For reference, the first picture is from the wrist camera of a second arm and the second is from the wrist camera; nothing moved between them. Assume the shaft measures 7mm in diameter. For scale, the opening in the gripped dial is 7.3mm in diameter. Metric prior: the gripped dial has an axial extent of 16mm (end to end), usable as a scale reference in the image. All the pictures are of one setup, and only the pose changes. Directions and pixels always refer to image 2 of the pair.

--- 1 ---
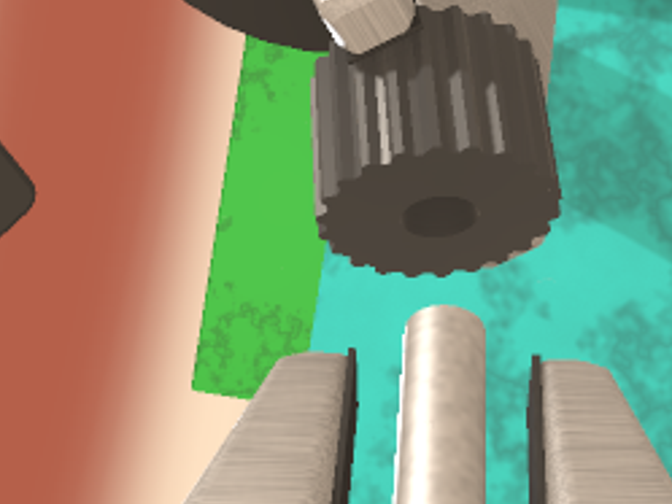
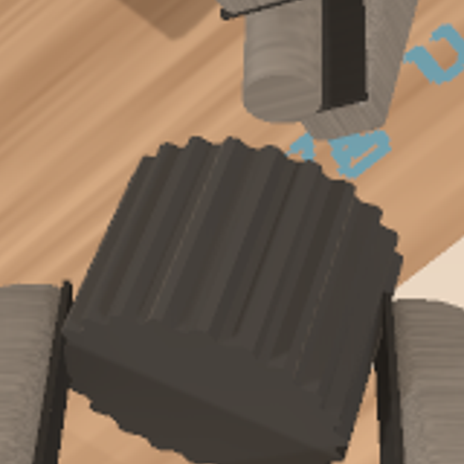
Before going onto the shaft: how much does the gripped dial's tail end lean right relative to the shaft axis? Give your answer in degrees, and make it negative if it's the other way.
-16.6

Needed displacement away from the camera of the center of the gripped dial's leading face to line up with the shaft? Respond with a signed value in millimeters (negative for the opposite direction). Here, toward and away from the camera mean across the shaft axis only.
+0.4
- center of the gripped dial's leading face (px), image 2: x=264, y=227
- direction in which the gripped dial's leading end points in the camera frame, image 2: [0.30, -0.75, 0.59]
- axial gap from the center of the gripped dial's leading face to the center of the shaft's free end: 13.4 mm

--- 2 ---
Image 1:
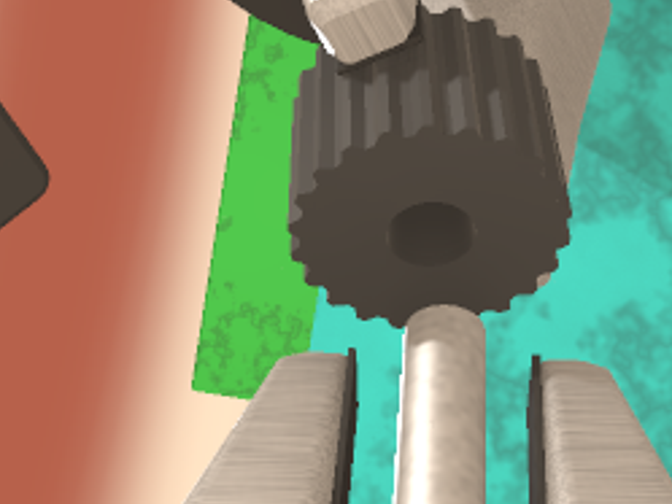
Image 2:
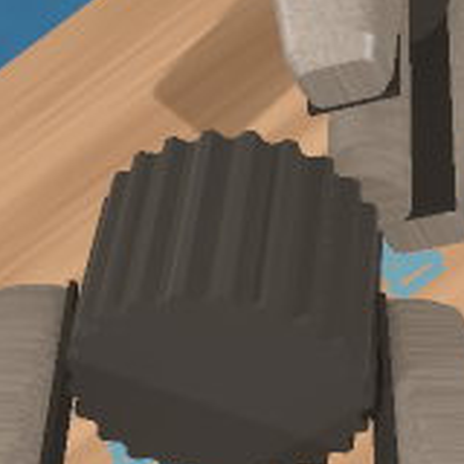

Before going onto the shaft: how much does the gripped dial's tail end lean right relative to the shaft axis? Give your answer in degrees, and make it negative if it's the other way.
-2.5

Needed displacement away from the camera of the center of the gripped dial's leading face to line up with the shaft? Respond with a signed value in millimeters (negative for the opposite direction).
-2.9
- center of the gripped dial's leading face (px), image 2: x=241, y=231
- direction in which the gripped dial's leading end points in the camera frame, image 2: [0.10, -0.67, 0.73]
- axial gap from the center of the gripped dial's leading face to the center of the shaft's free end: 1.2 mm

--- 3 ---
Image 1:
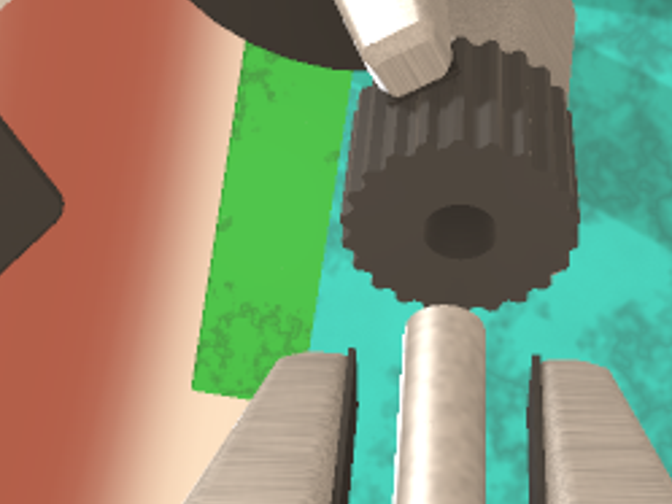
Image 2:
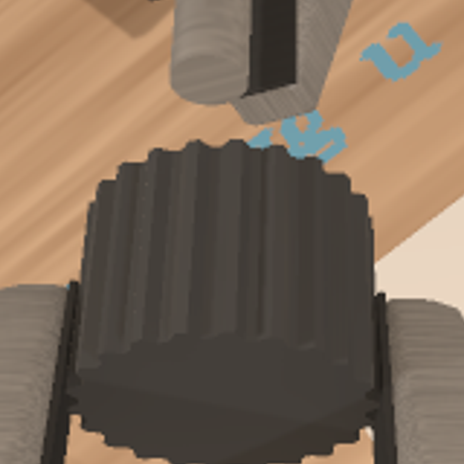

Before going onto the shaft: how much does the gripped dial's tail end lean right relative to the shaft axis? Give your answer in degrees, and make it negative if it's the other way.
0.0

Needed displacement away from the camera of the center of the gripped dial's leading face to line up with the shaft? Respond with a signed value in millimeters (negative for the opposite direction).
0.0
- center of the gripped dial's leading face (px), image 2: x=230, y=223
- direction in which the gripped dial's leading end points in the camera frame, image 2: [0.02, -0.78, 0.62]
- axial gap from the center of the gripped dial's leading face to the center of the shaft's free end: 14.7 mm

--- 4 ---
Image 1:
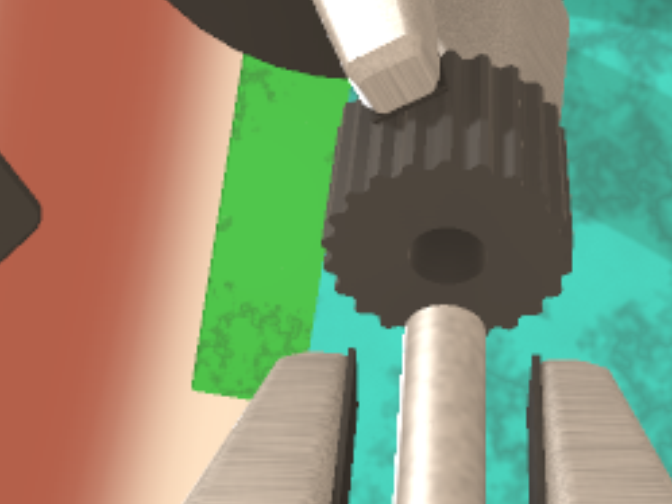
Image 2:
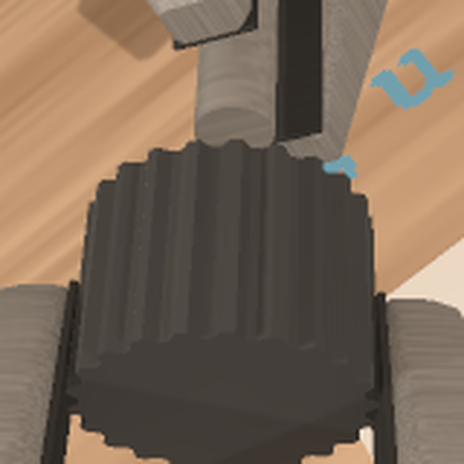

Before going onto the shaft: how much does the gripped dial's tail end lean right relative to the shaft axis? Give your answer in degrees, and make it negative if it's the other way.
0.0

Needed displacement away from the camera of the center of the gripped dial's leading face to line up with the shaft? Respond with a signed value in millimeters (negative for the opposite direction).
0.0
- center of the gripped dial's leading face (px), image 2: x=230, y=223
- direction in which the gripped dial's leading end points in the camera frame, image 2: [0.02, -0.78, 0.62]
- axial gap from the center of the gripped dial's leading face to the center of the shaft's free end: 9.2 mm

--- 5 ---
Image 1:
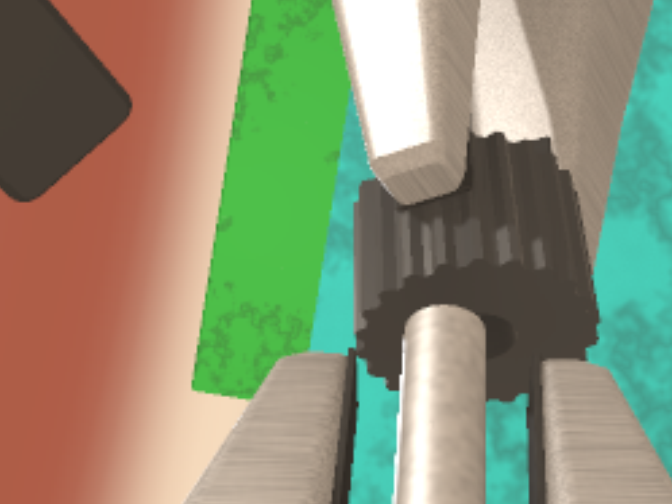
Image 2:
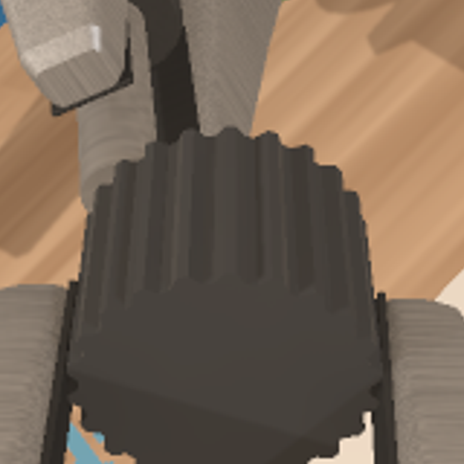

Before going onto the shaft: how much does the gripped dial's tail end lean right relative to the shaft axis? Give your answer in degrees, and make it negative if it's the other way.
-6.3
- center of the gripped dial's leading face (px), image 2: x=226, y=235
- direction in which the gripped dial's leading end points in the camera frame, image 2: [-0.02, -0.60, 0.80]
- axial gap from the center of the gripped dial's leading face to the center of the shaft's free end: 6.4 mm
